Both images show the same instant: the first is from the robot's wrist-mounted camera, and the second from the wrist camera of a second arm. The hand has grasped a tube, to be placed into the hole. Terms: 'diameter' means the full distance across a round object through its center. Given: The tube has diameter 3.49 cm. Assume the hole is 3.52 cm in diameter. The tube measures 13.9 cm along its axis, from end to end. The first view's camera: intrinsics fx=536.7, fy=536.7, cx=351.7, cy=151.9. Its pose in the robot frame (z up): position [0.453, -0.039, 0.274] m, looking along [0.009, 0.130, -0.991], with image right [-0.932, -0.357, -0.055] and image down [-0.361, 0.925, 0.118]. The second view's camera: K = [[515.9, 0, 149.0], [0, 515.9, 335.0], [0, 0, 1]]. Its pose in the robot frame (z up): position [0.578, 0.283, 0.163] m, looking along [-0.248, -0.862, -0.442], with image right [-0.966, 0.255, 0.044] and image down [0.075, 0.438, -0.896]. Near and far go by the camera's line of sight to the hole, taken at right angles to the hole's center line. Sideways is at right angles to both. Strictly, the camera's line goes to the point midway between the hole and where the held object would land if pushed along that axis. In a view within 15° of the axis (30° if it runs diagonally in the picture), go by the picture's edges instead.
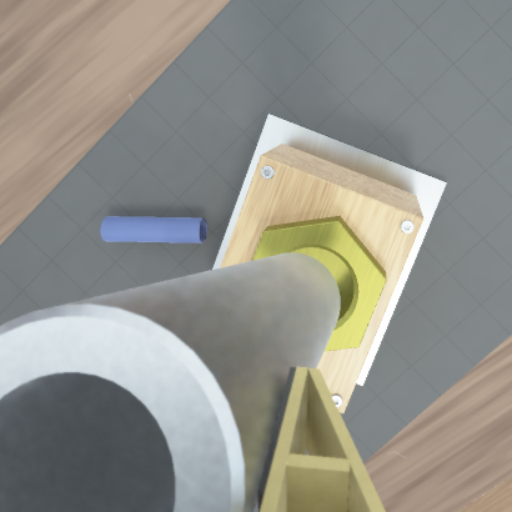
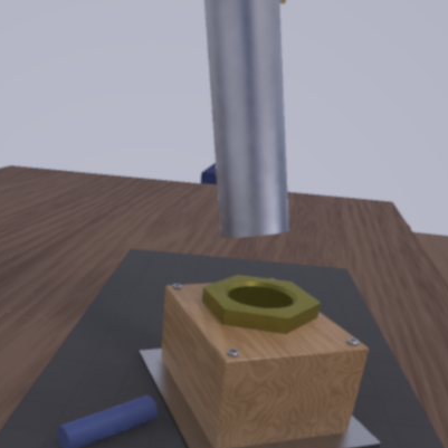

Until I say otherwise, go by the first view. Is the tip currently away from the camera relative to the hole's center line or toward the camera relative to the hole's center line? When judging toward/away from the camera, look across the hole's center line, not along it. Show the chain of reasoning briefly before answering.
The first view: tip at [291, 302], hole at [311, 290]
The second view: tip at [254, 233], hole at [260, 294]
Let g be the gap along the axis, d the offset away from the first view's camera, and s the offset to the right in the first view
s ≈ -5.4 mm
In the first view it looks 6.3 mm out along the axis: 0.38 g + 0.92 d + 0.03 s = 6.3
In the second view it looks 30.5 mm out along the axis: 0.94 g - 0.31 d + 0.17 s = 30.5
Solving: g = 31.5 mm, d = -6.0 mm
=> Toward

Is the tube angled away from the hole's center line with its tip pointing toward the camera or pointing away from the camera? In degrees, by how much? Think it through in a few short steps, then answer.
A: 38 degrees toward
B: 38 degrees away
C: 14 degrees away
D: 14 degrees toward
Tip at [291, 302]
50 mm back along its center line: [260, 328]
If it were straight, that would be at [258, 379]
The difference has a component of 44.6 px toward the camera
At about 3.61 px/mm, that's 44.6 / 3.61 = 12.4 mm
Its rear end leans asin(12.4 / 50) = 14° that way, so its tip points away from the camera
=> C
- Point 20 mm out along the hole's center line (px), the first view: [304, 310]
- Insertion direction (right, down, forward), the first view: [0.06, -0.12, 0.99]
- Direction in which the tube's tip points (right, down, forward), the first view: [0.05, 0.15, 0.99]
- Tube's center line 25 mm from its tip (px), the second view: [251, 184]
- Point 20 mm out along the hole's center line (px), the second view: [265, 258]
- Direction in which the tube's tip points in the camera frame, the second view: [0.10, 0.97, 0.24]
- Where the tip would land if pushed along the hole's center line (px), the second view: [246, 290]
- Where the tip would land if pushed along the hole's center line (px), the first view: [304, 272]
